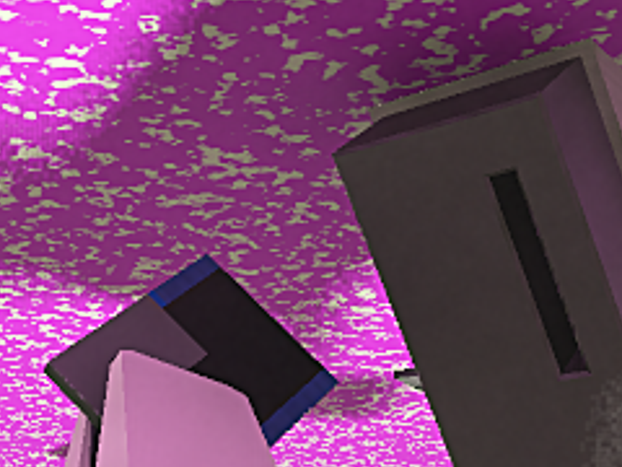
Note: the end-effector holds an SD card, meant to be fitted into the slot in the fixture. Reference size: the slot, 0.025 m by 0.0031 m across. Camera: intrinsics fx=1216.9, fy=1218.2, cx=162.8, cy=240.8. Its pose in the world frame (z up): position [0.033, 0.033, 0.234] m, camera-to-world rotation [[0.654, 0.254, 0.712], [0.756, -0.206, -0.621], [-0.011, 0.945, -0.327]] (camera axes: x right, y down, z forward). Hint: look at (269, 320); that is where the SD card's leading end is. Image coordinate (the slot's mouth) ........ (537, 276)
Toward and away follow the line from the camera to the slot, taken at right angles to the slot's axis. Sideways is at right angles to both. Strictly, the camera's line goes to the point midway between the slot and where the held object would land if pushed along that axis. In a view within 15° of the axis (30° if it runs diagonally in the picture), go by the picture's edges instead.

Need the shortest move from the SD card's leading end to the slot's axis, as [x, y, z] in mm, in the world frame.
[1.1, 35.6, 1.5]
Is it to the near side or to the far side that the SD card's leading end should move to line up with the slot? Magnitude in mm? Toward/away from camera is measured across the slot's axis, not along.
near side, 30.0 mm
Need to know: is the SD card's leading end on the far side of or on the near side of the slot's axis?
far side
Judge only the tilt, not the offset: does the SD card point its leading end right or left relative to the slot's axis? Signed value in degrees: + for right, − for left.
2.3
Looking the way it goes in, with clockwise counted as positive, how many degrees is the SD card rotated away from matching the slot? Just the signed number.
-31.6
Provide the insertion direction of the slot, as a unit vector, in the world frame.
[0.80, 0.00, -0.60]
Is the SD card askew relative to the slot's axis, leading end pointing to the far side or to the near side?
near side
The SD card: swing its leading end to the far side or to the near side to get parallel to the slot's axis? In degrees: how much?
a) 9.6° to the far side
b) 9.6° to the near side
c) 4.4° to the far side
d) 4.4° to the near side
c
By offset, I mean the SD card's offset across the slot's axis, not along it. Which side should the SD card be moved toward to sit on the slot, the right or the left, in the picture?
right
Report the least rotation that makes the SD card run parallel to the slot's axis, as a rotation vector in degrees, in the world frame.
[-3, 0, -4]
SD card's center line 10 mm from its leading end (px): (226, 354)
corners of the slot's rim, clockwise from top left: (487, 178), (513, 171), (586, 372), (560, 376)
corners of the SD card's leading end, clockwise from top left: (207, 252), (340, 381), (332, 390), (200, 262)
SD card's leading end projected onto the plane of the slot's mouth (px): (276, 314)
